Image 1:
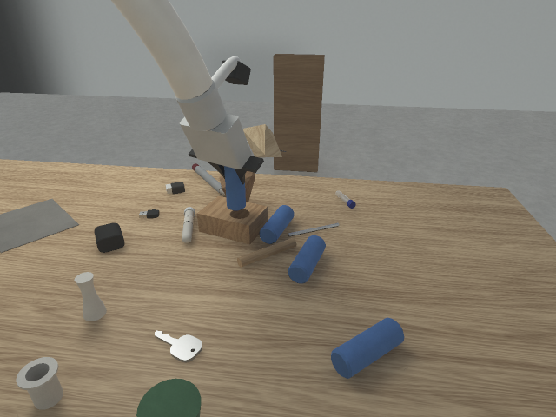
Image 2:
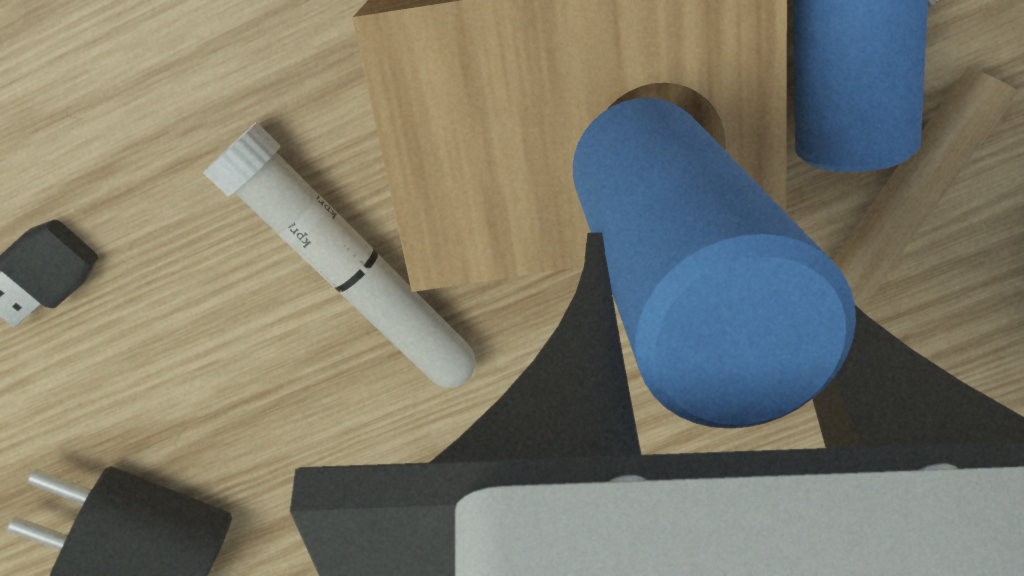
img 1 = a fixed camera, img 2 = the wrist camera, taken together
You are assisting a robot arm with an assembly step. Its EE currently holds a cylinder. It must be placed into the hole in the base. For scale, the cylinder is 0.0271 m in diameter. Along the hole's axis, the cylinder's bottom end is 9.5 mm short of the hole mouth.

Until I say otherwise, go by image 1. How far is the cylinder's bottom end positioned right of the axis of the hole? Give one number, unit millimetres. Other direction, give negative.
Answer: -4.2
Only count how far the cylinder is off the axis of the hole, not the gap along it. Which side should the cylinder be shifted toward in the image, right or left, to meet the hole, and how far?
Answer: Right, 4.2 mm
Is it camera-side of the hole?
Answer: No.
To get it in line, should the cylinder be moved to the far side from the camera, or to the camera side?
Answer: To the camera side, 3.9 mm.
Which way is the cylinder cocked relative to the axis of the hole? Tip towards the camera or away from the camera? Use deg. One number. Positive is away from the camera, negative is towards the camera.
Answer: 0
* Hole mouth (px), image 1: [239, 213]
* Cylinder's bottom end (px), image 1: [236, 206]
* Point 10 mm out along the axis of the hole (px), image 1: [239, 207]
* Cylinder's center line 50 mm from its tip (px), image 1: [234, 174]
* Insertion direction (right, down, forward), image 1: [0.00, 0.87, 0.48]
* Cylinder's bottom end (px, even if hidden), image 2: [638, 163]
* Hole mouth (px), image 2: [657, 151]
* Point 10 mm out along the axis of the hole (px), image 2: [667, 166]
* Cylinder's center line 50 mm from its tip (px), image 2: [701, 265]
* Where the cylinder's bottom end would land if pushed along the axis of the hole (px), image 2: [630, 150]
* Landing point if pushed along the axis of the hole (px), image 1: [236, 212]
